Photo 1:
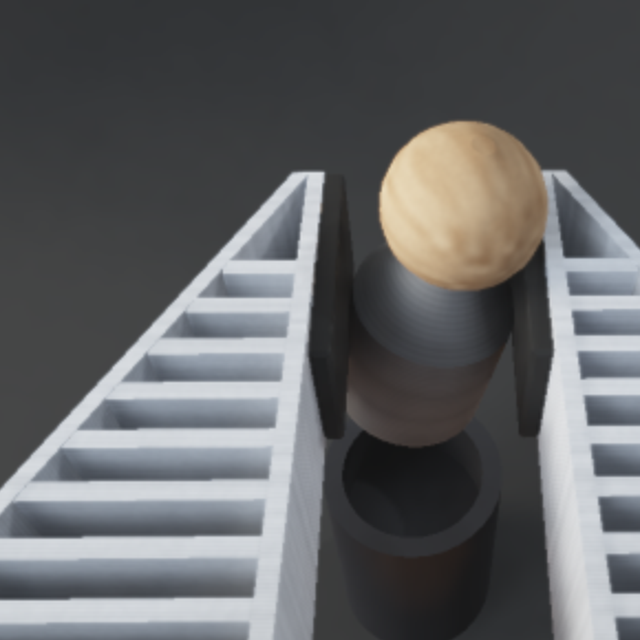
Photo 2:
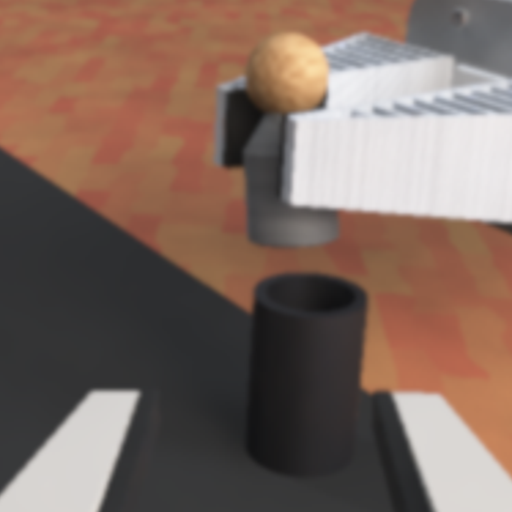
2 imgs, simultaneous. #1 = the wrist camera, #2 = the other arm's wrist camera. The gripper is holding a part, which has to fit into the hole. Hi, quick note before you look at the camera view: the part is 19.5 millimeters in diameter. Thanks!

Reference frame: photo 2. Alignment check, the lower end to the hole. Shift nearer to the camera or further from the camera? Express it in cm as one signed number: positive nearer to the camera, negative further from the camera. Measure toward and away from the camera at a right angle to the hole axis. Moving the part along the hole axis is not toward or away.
-0.36
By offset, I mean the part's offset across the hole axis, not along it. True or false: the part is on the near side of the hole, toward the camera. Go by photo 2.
True
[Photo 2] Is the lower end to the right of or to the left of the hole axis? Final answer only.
Left
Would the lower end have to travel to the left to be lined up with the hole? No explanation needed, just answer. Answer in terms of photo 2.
No
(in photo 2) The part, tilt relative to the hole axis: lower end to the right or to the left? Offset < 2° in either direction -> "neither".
Right
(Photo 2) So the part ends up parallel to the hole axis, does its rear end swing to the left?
No
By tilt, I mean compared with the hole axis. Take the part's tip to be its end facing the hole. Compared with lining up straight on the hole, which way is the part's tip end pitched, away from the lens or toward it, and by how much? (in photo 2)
Toward the lens, 9°
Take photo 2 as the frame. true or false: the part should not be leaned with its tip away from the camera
false
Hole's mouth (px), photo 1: [412, 471]
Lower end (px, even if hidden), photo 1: [408, 383]
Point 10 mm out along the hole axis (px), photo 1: [411, 435]
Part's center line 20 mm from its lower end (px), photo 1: [437, 291]
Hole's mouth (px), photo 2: [311, 293]
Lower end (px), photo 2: [293, 238]
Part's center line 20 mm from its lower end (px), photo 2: [289, 144]
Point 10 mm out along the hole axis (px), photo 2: [314, 250]
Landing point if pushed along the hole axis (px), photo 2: [289, 298]
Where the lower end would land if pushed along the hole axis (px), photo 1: [410, 435]
